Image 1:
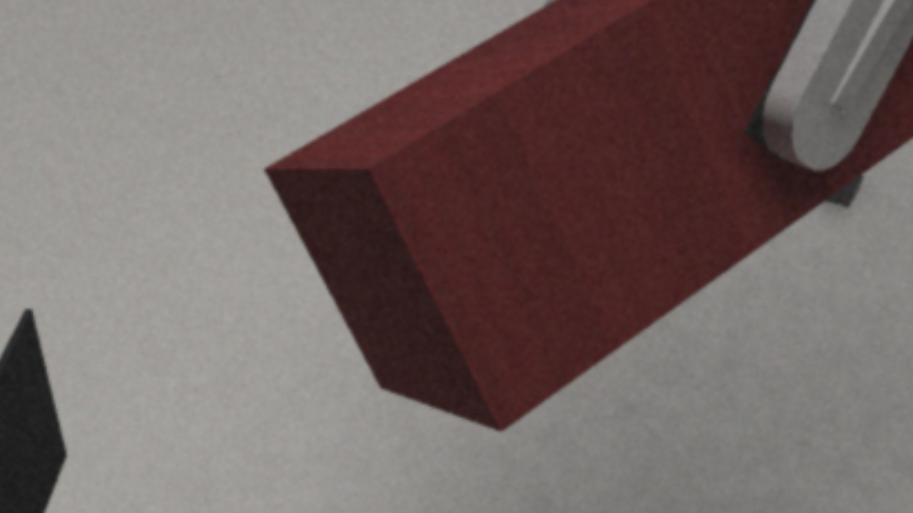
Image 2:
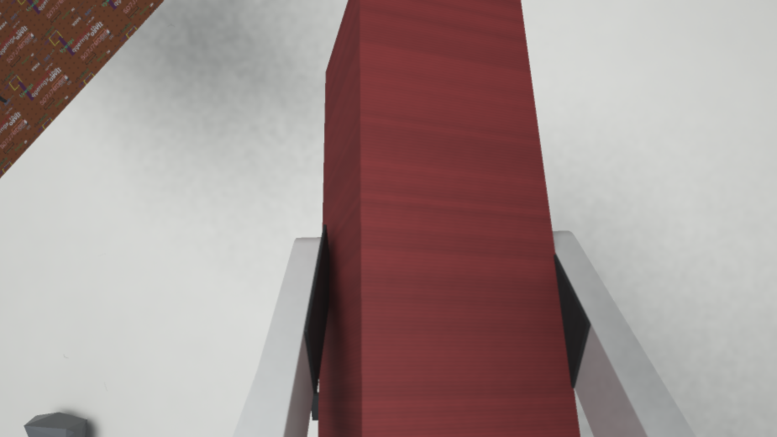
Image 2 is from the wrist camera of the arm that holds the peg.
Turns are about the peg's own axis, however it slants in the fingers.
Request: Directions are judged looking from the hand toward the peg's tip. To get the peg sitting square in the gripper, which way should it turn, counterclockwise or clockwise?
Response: counterclockwise
